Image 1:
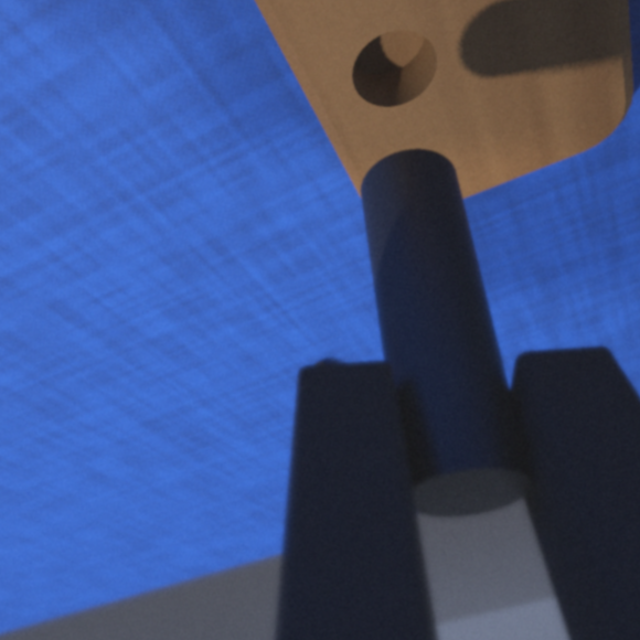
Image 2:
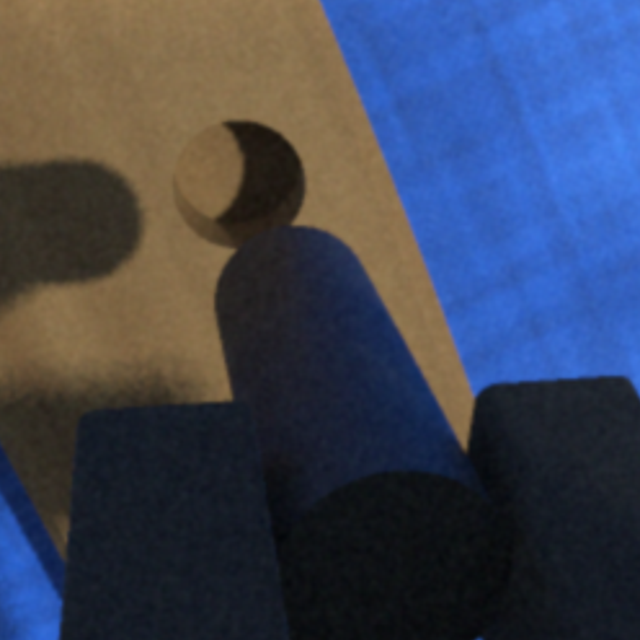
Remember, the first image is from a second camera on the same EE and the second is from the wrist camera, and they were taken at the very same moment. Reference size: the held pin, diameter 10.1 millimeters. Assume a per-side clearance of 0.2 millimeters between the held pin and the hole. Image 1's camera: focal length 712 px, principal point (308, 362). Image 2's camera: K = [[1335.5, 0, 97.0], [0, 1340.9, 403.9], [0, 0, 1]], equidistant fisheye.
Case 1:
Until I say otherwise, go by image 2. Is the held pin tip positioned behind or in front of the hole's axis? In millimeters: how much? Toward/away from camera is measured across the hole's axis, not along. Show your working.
Image 2: tip at (292, 301), hole at (239, 185)
Image 1: tip at (408, 186), hole at (394, 70)
Let g be the gap along the axis, d the offset away from image 2's camera, and s the offset to the right in image 2
s ≈ 2.4 mm
In image 2 it looks 7.7 mm out along the axis: 0.27 g + 0.96 d - 0.04 s = 7.7
In image 1 it looks 11.2 mm out along the axis: 0.6 g - 0.79 d - 0.14 s = 11.2
Solving: g = 21.8 mm, d = 2.0 mm
So: Behind, 2.0 mm
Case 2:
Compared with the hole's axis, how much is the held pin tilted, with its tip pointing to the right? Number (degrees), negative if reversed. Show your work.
Tip at (292, 301)
30 mm back along its center line: (376, 530)
If it were straight, that would be at (337, 543)
The difference has a component of 40.2 px to the right
At about 22.72 px/mm, that's 40.2 / 22.72 = 1.8 mm
Its back end leans asin(1.8 / 30) = 3° that way, so its tip points to the left
So: -3
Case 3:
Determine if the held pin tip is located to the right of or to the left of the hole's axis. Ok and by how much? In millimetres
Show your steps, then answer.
Tip at (292, 301), hole at (239, 185)
Gap along the axis ≈ 22.0 mm
Pushed straight in, it lands at (273, 203)
Its miss has a component of 30.6 px to the right
Scale that way ≈ 12.58 px/mm
Offset = 30.6 / 12.58 = 2.4 mm
So: Right, 2.4 mm
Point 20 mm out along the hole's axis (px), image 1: (428, 182)
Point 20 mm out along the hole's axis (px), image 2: (249, 268)
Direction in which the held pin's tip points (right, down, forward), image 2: [0.01, -0.40, 0.92]
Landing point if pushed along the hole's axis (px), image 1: (373, 61)
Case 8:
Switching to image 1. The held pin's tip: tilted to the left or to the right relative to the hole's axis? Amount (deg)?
Right, 3°
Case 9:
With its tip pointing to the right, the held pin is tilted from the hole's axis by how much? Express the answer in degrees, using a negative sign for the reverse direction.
3
